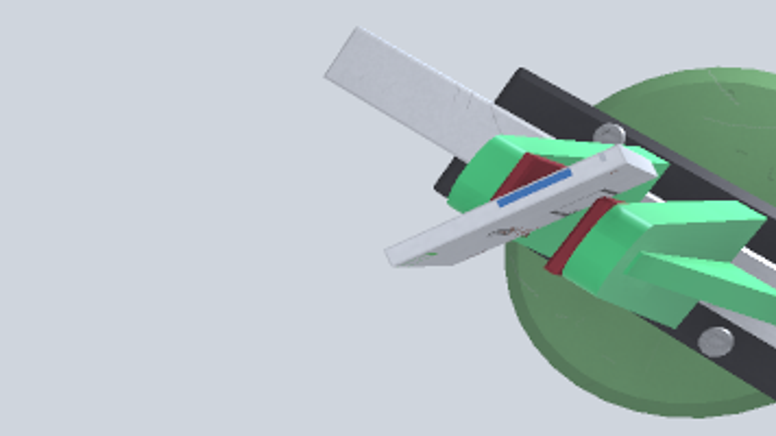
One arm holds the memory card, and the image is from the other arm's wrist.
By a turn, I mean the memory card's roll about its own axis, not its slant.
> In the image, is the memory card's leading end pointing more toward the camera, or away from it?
Toward
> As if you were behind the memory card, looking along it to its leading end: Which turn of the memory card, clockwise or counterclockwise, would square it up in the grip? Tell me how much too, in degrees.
31.8° clockwise
